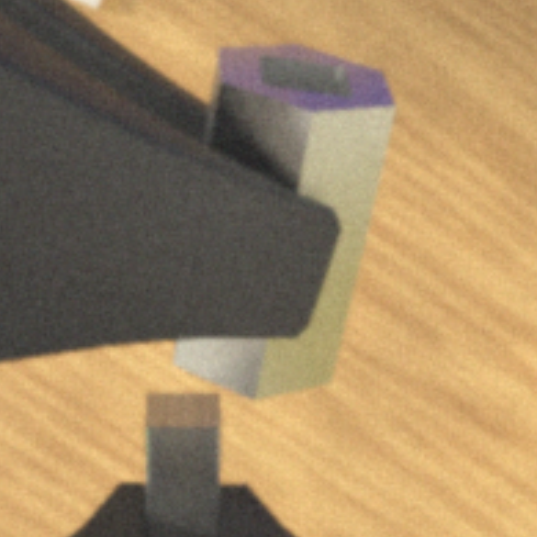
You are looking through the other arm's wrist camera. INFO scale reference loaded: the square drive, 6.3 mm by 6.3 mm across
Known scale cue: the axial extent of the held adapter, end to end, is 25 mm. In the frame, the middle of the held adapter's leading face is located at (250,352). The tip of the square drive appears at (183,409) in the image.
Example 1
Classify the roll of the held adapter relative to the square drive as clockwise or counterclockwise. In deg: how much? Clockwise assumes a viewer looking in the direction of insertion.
0 degrees
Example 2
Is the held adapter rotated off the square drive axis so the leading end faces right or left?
left
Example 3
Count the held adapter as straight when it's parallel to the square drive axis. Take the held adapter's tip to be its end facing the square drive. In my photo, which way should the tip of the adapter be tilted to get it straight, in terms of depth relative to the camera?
Toward the camera
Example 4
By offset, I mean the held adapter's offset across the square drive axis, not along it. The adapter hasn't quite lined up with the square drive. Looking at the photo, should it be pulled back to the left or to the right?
It should be pulled back to the left.
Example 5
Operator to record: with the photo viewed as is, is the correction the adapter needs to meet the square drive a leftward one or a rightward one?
Leftward
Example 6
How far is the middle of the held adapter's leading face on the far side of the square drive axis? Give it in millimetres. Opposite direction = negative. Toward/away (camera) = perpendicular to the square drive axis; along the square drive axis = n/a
0
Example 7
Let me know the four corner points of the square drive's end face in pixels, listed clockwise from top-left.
(146,392), (219,392), (221,427), (144,427)
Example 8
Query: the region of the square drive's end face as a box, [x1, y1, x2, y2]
[144, 392, 221, 427]
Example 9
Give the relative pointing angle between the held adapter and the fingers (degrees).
82 degrees
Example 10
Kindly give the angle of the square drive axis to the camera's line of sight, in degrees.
62 degrees
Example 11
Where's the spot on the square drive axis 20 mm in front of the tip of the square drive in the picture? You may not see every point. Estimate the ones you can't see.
(183,183)
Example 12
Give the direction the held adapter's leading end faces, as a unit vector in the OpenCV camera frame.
[-0.14, 0.90, 0.42]
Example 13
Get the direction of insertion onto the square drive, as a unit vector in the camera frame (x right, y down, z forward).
[0.00, 0.95, 0.30]
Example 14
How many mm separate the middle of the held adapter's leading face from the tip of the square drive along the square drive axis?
5 mm
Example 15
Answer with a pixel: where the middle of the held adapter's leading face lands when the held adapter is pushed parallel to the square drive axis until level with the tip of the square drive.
(249,408)
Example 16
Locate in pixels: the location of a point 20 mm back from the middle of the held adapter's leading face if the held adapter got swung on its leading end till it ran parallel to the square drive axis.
(255,118)
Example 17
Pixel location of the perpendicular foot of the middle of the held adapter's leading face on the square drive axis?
(183,352)
